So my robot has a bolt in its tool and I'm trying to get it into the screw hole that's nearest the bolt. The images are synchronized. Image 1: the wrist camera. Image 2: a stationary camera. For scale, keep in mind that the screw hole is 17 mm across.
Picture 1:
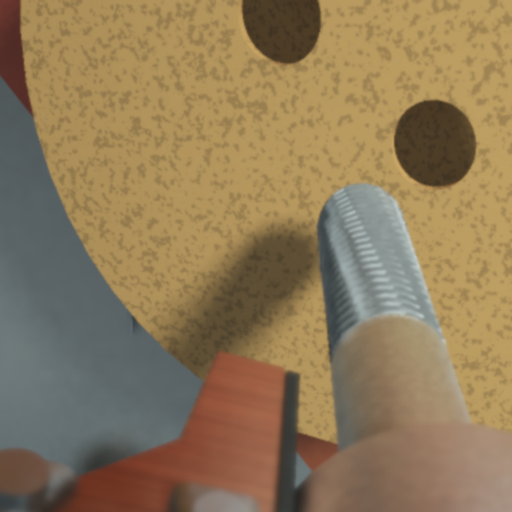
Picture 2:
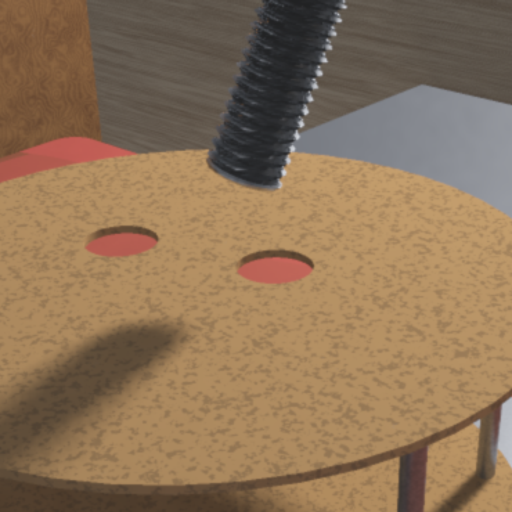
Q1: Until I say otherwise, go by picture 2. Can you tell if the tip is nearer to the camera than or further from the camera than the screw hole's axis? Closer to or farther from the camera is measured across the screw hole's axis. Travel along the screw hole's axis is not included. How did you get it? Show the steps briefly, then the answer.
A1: Picture 2: tip at (242, 175), screw hole at (274, 266)
Picture 1: tip at (359, 225), screw hole at (433, 146)
Let g be the gap along the axis, d the offset away from picture 2's camera, and s the offset to the right in picture 2
s ≈ -6.0 mm
In picture 2 it looks 17.8 mm out along the axis: 0.9 g + 0.43 d + 0.01 s = 17.8
In picture 1 it looks 18.4 mm out along the axis: 0.33 g - 0.84 d - 0.43 s = 18.4
Solving: g = 24.3 mm, d = -9.3 mm
Answer: nearer

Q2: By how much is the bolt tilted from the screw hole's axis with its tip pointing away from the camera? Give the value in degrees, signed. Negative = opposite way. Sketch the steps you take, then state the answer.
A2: If it were straight, the bolt would be seen about 69° from end-on
It's seen about 74° from end-on
Its rear end leans 74 - 69 = 5° further from the camera, so its tip points nearer to the camera
Answer: -5

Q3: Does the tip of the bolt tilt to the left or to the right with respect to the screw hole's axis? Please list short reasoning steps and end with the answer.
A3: Tip at (242, 175)
30 mm back along its center line: (294, 26)
If it were straight, that would be at (236, 18)
The difference has a component of 58.0 px to the right
At about 5.43 px/mm, that's 58.0 / 5.43 = 10.7 mm
Its rear end leans asin(10.7 / 30) = 21° that way, so its tip points to the left
Answer: left

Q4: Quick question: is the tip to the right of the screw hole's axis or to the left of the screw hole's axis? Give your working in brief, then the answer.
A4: Tip at (242, 175), screw hole at (274, 266)
Gap along the axis ≈ 24.2 mm
Pushed straight in, it lands at (247, 286)
Its miss has a component of 28.4 px to the left
Scale that way ≈ 4.7 px/mm
Offset = 28.4 / 4.7 = 6.0 mm
Answer: left
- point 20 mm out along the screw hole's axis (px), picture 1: (407, 177)
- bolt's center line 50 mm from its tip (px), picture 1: (387, 356)
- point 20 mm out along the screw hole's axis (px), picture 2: (272, 178)
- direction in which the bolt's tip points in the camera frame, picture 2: [-0.35, 0.83, 0.43]
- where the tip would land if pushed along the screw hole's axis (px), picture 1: (394, 183)

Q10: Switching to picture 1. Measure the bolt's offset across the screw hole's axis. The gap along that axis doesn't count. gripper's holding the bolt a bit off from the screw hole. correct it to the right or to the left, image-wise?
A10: to the right
